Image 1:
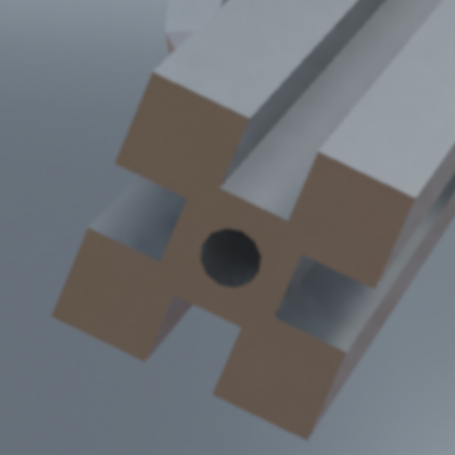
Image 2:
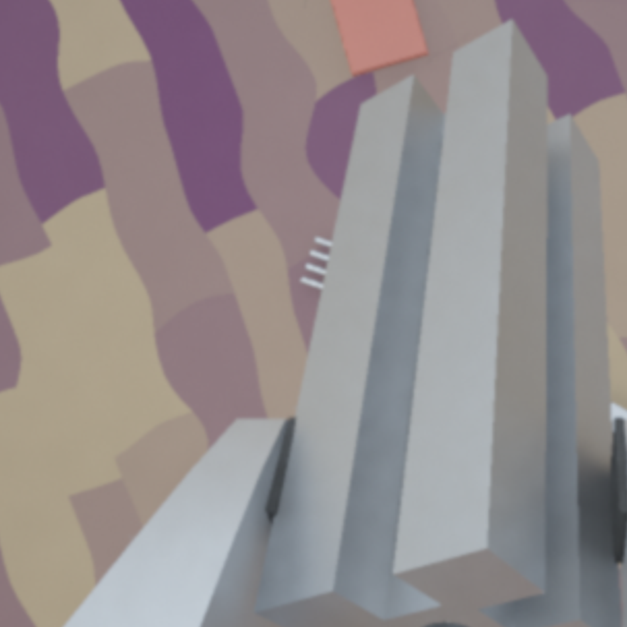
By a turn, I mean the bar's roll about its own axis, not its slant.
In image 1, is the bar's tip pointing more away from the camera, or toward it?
toward

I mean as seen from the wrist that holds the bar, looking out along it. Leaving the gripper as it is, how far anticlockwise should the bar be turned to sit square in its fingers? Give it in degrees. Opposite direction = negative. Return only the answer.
-29.3

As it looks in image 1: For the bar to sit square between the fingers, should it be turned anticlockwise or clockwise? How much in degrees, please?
anticlockwise, 29.3 degrees

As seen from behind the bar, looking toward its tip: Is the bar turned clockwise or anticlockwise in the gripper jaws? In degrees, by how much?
anticlockwise, 29.3 degrees

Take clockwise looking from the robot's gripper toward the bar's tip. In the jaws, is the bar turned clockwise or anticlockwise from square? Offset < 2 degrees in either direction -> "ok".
anticlockwise
